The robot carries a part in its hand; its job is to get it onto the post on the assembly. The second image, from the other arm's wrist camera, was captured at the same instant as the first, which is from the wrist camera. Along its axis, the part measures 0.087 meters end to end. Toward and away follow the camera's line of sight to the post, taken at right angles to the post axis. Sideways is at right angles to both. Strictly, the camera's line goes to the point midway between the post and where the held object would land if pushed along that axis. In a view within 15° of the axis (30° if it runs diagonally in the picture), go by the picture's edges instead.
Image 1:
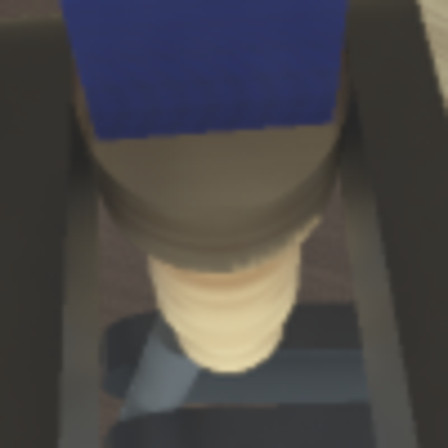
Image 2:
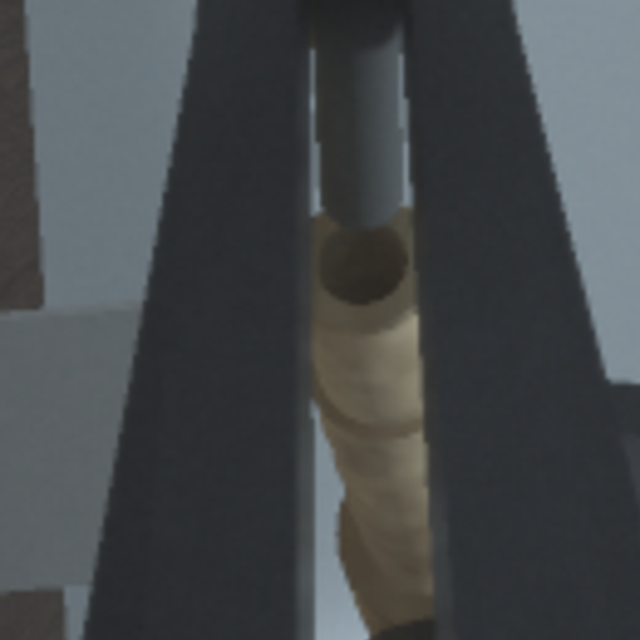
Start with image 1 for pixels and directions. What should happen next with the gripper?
Swing the part's tail end 7° to the right and 10° further from the camera, pivoting on its leading end. Shift the part 3 mm to the left and 2 mm nearer to the camera. Then slide it straight on.
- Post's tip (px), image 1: (185, 327)
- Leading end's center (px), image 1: (228, 317)
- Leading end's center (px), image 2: (362, 262)
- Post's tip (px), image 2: (361, 195)
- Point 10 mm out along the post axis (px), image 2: (364, 297)
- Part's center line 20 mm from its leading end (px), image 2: (397, 397)
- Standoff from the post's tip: 2 mm
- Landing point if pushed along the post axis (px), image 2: (361, 240)
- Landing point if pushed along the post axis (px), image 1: (224, 325)
